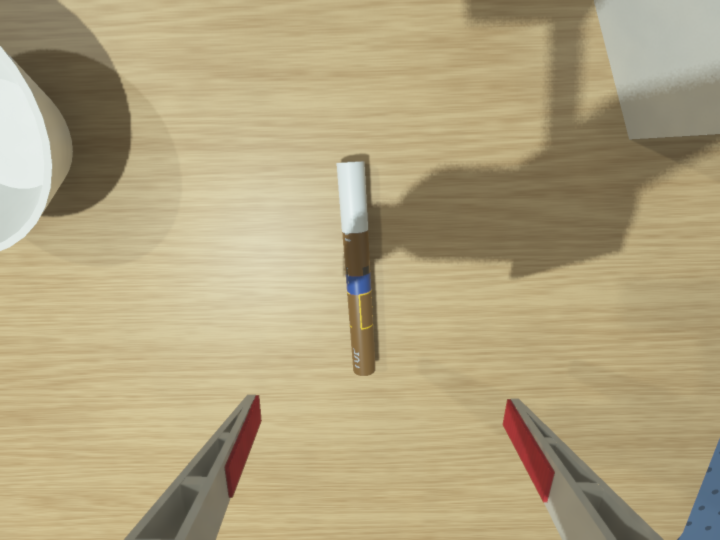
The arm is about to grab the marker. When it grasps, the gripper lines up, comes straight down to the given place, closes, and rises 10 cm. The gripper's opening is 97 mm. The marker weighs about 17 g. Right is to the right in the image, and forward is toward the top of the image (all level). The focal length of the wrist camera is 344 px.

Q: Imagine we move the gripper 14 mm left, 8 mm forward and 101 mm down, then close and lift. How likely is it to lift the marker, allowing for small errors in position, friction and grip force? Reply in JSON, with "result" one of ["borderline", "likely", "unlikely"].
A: {"result": "likely"}
